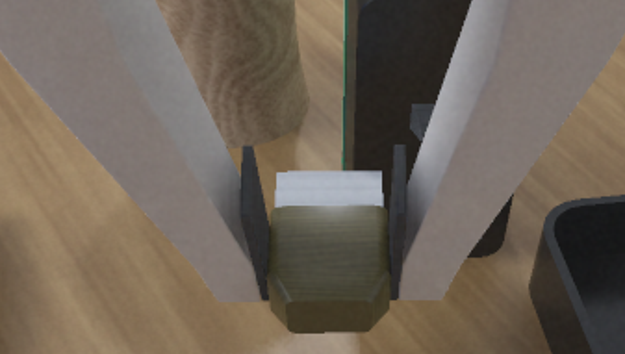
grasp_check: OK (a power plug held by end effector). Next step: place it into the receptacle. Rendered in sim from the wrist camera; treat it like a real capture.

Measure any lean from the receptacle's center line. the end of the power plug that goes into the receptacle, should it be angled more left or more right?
left
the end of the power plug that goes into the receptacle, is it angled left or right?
right
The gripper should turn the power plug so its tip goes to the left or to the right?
So the tip goes to the left.
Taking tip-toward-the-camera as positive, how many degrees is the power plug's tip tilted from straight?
3 degrees
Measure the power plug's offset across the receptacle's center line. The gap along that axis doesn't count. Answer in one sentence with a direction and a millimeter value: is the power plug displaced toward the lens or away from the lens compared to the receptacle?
It is displaced 4.3 mm toward the lens.
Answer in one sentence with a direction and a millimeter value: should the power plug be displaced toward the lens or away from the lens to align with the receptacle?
It should be displaced 4.3 mm away from the lens.
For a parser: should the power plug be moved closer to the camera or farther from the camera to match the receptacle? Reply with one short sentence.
It should be moved farther from the camera.
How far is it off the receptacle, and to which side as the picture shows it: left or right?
30.3 mm to the left
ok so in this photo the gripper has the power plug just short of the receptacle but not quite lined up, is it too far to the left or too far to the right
too far to the left
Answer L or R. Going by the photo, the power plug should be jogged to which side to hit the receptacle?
R
